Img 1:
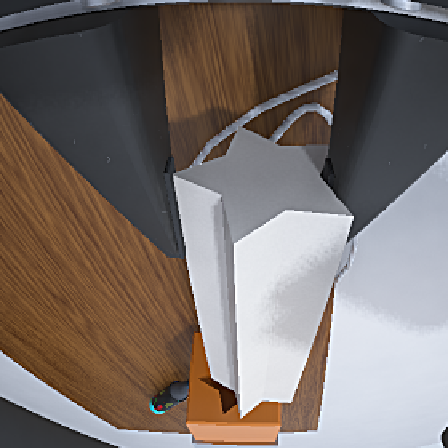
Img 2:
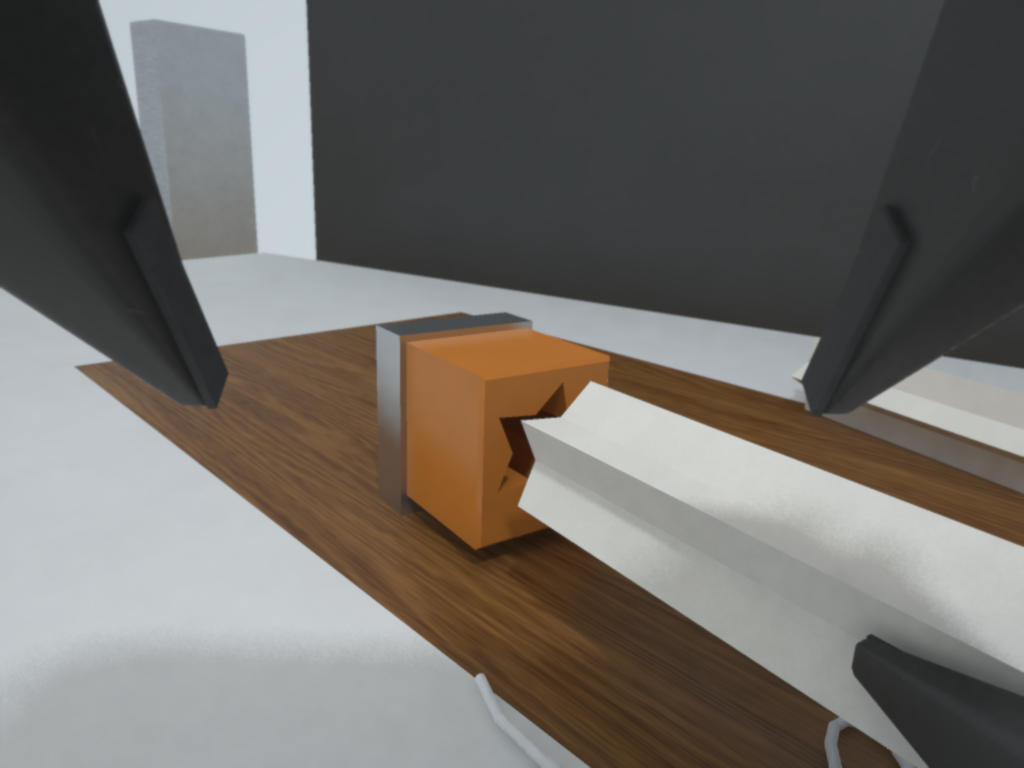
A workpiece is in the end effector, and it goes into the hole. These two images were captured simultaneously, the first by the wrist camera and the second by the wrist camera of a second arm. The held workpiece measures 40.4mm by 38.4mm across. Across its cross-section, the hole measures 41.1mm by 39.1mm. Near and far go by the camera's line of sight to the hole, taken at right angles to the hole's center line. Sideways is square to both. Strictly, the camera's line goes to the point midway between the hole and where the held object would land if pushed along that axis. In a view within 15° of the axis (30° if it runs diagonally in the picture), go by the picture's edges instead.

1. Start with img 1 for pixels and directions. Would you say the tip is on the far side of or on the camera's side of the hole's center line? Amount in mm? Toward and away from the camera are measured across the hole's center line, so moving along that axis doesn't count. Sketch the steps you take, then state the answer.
Img 1: tip at (255, 379), hole at (236, 379)
Img 2: tip at (568, 452), hole at (543, 446)
Let g be the gap along the axis, d the offset away from img 1's camera, and s the offset to the right in img 1
s ≈ 9.4 mm
In img 1 it looks -0.2 mm out along the axis: 0.34 g + 0.94 d - 0.06 s = -0.2
In img 2 it looks 7.2 mm out along the axis: 0.68 g + 0.4 d - 0.62 s = 7.2
Solving: g = 24.0 mm, d = -8.3 mm
Final answer: 8.3 mm to the camera's side
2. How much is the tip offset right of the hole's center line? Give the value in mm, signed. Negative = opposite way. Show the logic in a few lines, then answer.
Tip at (255, 379), hole at (236, 379)
Gap along the axis ≈ 24.1 mm
Pushed straight in, it lands at (253, 394)
Its miss has a component of 17.1 px right
Scale that way ≈ 1.82 px/mm
Offset = 17.1 / 1.82 = 9.4 mm
Final answer: 9.4
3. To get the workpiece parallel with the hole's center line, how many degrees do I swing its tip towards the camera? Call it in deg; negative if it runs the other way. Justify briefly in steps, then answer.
If it were straight, the workpiece would be seen about 20° from end-on
It's seen about 20° from end-on
Its rear end leans 20 - 20 = 0°
Final answer: 0
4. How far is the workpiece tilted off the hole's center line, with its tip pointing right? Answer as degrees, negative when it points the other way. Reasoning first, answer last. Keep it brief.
Tip at (255, 379)
50 mm back along its center line: (257, 333)
If it were straight, that would be at (258, 333)
The difference has a component of 0.3 px left
At about 2.67 px/mm, that's 0.3 / 2.67 = 0.1 mm
Its rear end leans asin(0.1 / 50) = 0° that way
Final answer: 0
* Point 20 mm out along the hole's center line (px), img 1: (236, 366)
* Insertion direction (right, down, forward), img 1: [-0.01, 0.65, 0.76]
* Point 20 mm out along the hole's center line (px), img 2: (583, 467)
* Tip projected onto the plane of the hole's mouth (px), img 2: (519, 426)
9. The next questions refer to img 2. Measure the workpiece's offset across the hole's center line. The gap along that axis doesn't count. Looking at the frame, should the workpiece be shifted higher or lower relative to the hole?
Lower
